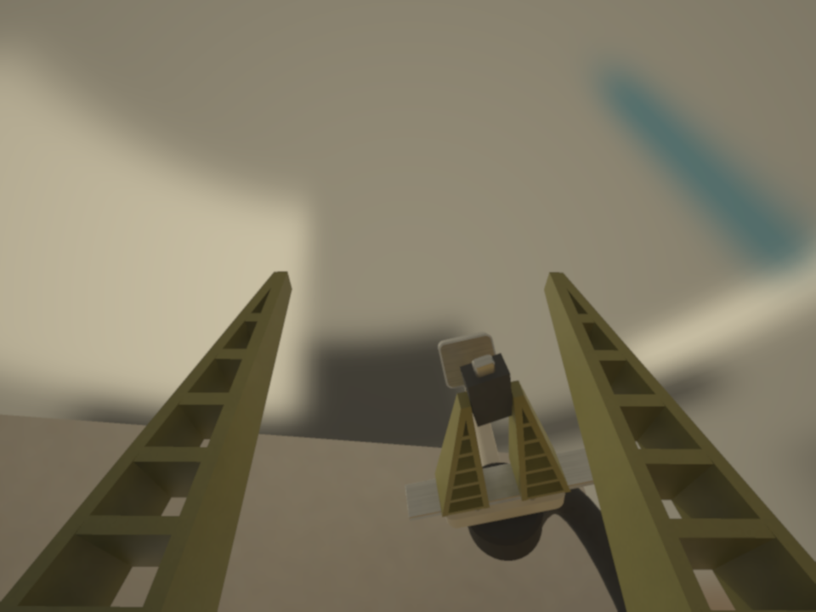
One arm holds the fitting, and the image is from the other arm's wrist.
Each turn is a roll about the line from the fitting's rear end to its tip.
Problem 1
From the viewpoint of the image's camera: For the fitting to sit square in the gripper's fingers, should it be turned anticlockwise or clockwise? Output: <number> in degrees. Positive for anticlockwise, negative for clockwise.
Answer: -6

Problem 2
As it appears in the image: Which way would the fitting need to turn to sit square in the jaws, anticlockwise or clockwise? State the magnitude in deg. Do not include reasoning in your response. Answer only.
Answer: clockwise, 6°

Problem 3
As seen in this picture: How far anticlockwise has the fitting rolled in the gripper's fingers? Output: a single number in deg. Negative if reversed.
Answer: 6

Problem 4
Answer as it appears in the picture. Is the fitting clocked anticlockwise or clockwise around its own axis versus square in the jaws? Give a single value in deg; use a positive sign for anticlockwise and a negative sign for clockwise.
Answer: 6
